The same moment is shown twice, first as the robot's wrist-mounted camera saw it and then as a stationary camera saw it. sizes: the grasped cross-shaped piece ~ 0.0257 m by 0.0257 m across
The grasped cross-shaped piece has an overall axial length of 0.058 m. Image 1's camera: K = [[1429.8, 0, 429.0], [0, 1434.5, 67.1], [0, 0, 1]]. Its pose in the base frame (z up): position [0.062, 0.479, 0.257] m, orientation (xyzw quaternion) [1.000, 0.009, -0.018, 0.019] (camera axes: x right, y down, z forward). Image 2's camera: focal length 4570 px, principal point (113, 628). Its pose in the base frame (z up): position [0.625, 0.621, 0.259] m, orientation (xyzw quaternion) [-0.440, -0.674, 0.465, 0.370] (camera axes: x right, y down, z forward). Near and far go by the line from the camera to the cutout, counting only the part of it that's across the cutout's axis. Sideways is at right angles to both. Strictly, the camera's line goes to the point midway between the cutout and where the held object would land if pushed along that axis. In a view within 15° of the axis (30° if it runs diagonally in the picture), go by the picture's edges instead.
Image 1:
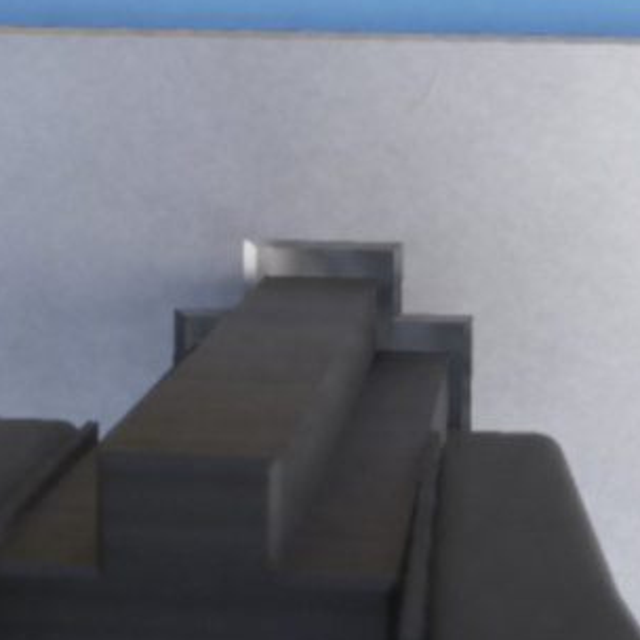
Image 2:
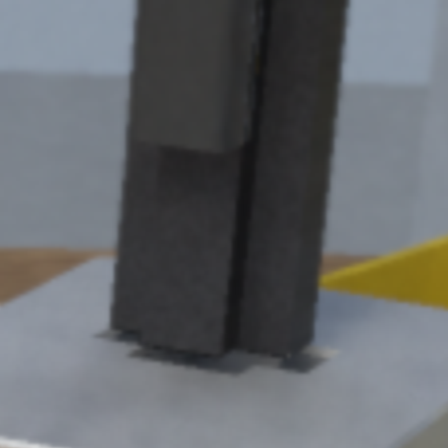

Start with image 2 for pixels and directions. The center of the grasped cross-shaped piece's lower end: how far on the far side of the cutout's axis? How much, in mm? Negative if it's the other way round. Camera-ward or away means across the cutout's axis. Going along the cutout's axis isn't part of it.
0
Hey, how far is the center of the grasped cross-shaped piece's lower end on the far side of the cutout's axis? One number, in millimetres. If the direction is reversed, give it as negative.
0
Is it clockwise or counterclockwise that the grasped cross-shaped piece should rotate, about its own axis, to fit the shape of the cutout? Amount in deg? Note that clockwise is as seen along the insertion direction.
0.0°
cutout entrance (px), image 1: (321, 390)
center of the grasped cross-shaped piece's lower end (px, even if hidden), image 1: (320, 402)
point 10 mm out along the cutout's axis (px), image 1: (309, 418)
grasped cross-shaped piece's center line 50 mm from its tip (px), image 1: (211, 612)
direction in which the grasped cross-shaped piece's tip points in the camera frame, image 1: [0.07, -0.05, 1.00]
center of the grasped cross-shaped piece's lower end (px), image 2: (210, 338)
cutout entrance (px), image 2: (217, 343)
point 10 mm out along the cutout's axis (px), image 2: (224, 272)
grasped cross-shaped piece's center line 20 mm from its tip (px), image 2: (225, 193)
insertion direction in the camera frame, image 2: [-0.09, 0.95, 0.29]
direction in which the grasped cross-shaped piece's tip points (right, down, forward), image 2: [-0.09, 0.96, 0.26]
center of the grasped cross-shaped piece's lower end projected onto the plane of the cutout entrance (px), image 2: (210, 342)
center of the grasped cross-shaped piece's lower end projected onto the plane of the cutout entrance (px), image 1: (321, 400)
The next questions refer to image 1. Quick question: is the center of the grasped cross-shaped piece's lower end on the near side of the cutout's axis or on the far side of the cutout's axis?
far side
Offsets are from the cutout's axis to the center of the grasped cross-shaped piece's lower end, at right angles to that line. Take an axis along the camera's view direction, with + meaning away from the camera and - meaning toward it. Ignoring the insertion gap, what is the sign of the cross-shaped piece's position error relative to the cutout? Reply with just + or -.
+
